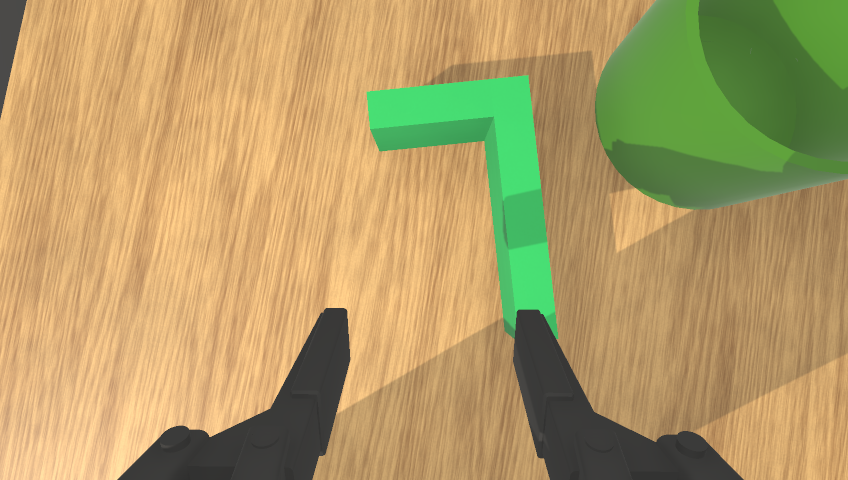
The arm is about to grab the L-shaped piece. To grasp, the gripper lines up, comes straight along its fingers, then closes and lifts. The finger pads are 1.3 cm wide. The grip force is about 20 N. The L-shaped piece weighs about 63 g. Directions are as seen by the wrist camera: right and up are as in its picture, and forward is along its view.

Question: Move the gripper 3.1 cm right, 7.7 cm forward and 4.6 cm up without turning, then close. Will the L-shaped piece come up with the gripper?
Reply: Yes.

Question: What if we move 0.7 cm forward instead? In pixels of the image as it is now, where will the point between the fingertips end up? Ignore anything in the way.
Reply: (431, 330)

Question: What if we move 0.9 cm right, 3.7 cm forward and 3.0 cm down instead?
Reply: (458, 403)
